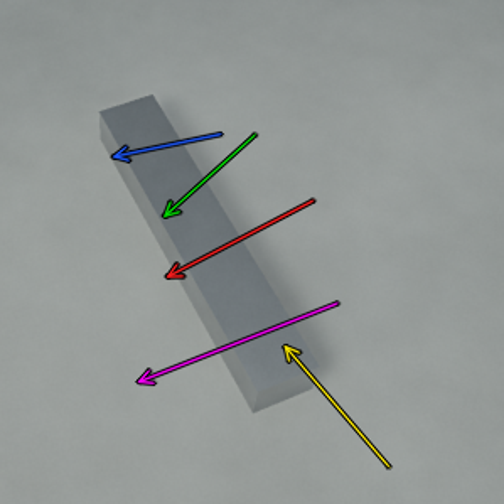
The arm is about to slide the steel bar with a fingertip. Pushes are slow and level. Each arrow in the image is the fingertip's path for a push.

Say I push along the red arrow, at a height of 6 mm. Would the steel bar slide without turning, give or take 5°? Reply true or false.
false
